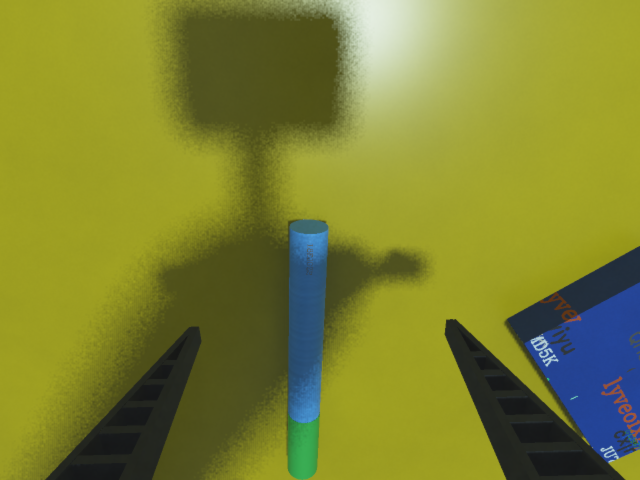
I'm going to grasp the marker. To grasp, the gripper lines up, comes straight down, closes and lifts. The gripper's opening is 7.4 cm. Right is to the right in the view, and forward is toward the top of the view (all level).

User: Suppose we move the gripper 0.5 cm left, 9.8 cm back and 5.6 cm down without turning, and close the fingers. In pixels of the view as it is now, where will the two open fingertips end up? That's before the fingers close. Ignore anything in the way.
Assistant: (238, 427) and (383, 423)

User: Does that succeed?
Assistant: Yes.

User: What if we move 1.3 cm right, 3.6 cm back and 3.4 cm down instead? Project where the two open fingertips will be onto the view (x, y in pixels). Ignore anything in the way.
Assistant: (261, 356) and (442, 351)

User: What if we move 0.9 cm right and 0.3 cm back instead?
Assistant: (229, 340) and (472, 333)
